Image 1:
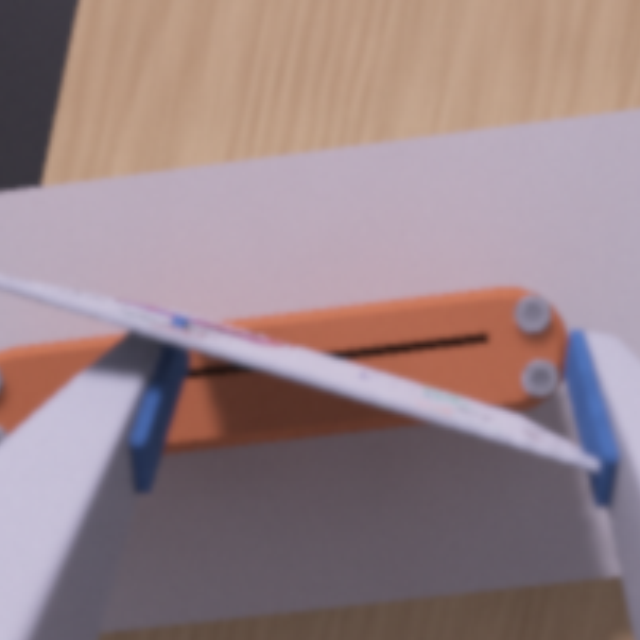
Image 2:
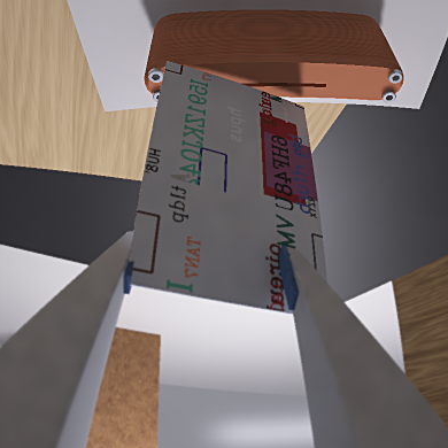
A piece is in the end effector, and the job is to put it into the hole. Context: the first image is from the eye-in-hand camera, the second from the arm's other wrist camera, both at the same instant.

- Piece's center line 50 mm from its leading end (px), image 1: (326, 369)
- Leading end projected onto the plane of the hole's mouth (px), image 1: (351, 366)

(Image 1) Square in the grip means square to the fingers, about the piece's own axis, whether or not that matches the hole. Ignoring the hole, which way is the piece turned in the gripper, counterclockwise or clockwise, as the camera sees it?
It's turned clockwise in the gripper.

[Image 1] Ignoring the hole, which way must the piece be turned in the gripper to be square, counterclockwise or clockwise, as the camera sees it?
It must be turned counterclockwise in the gripper.
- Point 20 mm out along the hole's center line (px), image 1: (298, 352)

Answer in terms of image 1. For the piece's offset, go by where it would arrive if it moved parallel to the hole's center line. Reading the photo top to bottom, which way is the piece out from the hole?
Toward the bottom

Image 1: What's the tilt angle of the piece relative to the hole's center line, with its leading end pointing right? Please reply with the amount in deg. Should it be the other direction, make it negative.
-2

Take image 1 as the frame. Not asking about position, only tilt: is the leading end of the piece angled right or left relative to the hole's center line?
Left
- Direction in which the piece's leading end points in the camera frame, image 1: [0.02, -0.06, 1.00]

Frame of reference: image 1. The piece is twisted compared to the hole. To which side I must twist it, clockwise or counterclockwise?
Counterclockwise
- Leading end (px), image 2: (238, 83)
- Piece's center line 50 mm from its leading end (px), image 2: (238, 187)
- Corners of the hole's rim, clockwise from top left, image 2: (180, 86), (324, 83), (324, 87), (180, 89)
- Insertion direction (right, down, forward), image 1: [0.05, -0.02, 1.00]
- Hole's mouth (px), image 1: (315, 358)
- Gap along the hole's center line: 1.4 mm
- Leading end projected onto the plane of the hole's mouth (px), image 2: (238, 81)

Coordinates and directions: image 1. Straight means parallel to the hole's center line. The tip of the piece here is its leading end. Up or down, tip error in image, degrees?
Up 2°

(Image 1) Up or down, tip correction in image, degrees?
Down 2°
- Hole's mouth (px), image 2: (253, 84)

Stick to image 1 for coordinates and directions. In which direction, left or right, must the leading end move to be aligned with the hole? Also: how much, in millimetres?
Left, 5.6 mm

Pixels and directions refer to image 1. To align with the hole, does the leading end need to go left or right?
Left
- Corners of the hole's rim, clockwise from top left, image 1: (149, 373), (483, 332), (485, 343), (150, 383)
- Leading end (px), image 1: (350, 366)
